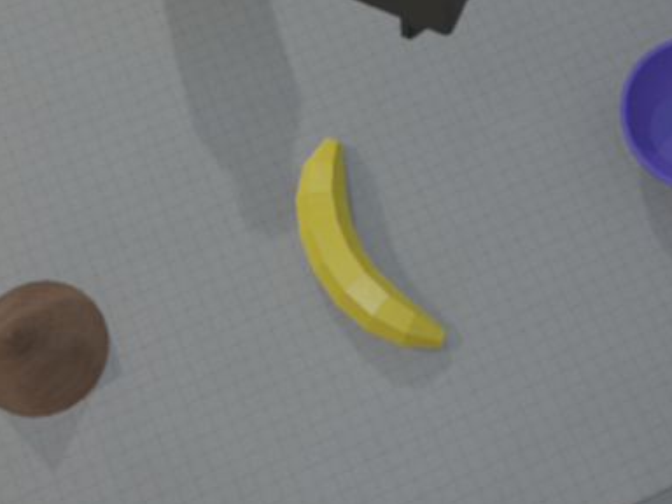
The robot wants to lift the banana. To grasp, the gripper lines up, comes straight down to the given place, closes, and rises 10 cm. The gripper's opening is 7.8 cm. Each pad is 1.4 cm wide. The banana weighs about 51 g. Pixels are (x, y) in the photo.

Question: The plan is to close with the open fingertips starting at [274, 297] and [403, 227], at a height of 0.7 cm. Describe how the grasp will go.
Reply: It's held firmly, and lifts cleanly.
